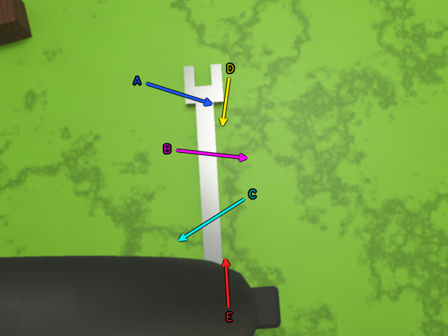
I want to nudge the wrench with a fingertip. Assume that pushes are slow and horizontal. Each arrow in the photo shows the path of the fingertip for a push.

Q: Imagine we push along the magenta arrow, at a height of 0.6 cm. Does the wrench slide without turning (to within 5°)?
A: No.
